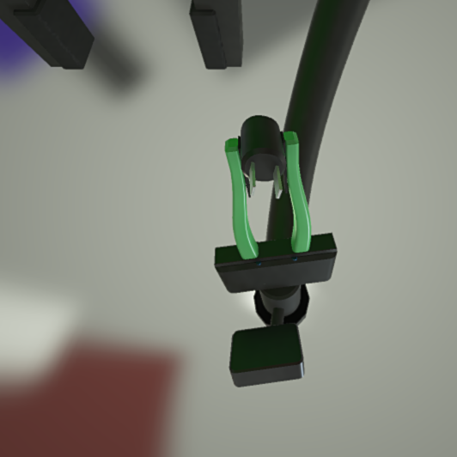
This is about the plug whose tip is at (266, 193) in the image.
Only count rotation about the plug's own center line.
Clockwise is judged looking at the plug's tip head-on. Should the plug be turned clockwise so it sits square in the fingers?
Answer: no
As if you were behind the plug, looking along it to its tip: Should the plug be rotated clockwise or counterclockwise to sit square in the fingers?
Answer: clockwise
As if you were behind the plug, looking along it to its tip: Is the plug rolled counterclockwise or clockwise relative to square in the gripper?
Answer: counterclockwise
